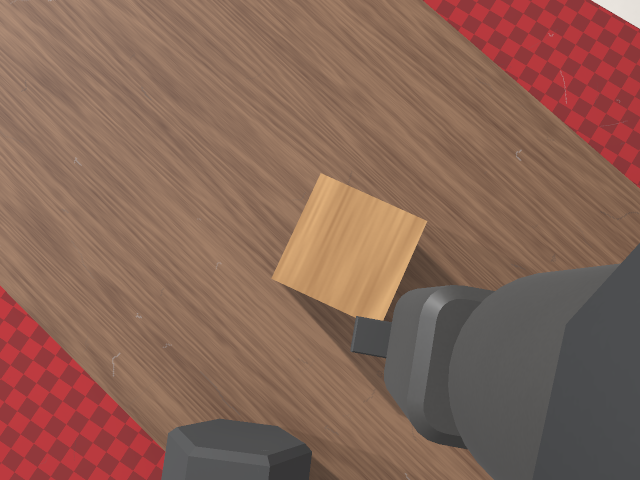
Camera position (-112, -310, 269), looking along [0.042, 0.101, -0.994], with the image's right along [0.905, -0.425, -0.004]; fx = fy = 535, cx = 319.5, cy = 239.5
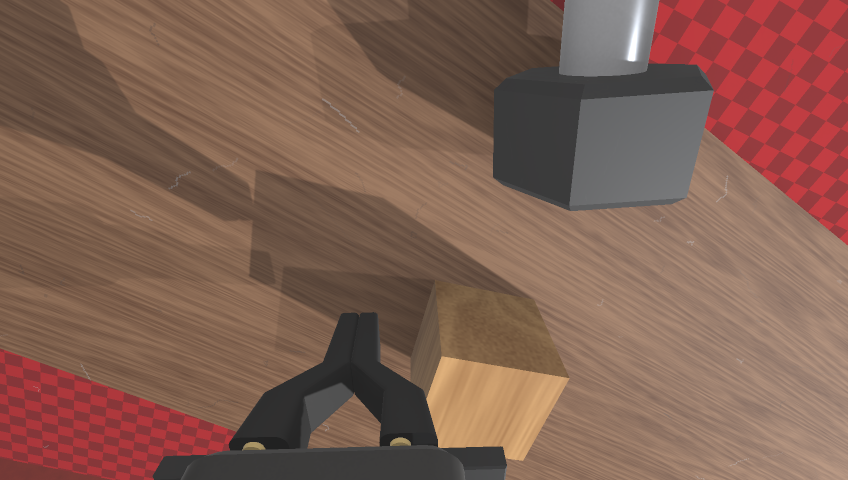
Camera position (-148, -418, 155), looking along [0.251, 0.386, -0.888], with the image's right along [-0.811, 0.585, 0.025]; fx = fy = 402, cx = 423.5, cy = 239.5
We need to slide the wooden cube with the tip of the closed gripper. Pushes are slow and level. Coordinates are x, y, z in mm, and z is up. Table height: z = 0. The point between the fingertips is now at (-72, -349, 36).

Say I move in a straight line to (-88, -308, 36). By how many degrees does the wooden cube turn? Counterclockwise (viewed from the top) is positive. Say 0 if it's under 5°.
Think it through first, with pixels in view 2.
The push goes from (360, 330) to (457, 375).
In view 2, it goes mostly right.
The center of mass is at (477, 366). Projected to the push's height, it's at (480, 386).
The push's line passes through the center of mass.
Pushing right, through the center of mass, slides it with almost no turn.
Answer: 0

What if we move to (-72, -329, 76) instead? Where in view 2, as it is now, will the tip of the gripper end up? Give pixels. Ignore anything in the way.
(385, 460)

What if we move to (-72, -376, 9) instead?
(326, 247)
